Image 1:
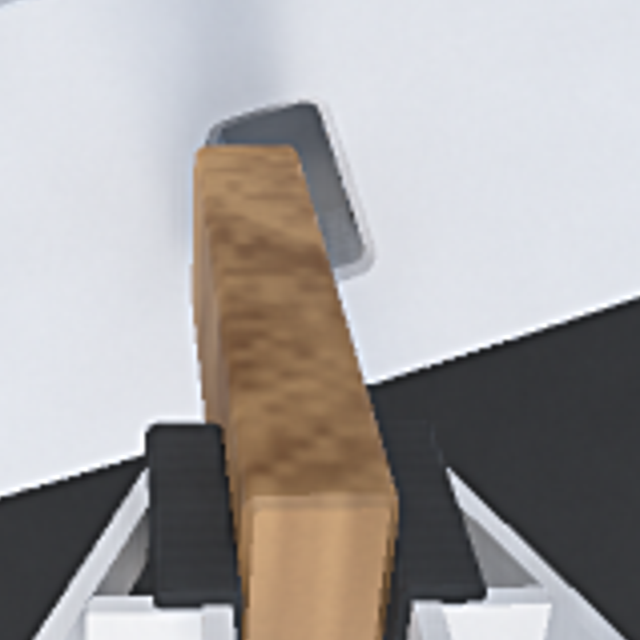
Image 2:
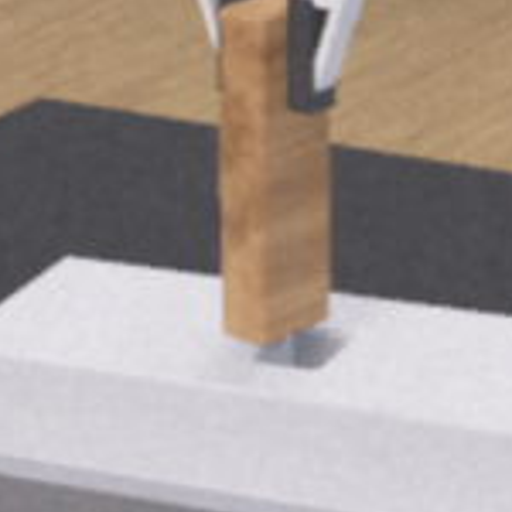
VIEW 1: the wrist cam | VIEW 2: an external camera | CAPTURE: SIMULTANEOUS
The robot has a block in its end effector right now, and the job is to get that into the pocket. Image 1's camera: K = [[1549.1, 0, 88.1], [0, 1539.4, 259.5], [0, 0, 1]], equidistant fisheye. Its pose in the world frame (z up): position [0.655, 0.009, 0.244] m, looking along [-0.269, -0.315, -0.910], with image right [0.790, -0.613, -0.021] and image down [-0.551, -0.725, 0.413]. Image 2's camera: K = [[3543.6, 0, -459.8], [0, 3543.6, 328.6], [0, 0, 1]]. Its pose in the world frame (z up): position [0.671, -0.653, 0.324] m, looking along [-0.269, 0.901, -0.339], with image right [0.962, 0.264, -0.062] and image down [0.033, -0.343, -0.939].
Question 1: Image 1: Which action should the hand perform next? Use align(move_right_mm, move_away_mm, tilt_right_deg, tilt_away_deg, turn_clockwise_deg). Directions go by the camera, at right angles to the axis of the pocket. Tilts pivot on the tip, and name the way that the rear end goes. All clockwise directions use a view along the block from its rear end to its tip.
align(5.5, -0.5, 0, -2, -20)
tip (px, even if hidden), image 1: (243, 226)
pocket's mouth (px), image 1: (293, 200)
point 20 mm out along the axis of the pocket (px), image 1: (314, 283)
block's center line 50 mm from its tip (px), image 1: (297, 517)
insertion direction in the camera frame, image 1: [0.02, -0.41, 0.91]
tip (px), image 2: (275, 327)
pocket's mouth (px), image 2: (304, 347)
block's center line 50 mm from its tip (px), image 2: (274, 61)
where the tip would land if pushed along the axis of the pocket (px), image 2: (275, 342)
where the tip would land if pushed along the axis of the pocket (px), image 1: (241, 215)
